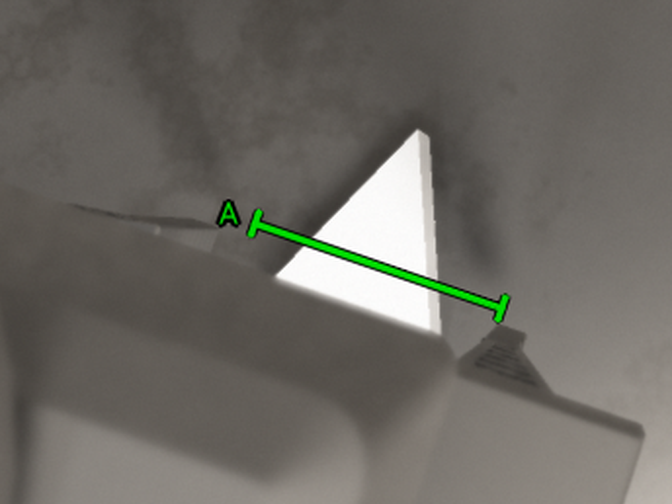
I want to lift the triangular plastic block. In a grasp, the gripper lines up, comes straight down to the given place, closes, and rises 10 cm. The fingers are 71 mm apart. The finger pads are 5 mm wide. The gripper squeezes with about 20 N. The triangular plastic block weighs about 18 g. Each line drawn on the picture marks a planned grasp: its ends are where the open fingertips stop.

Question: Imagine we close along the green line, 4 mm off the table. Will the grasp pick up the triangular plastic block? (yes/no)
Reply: yes
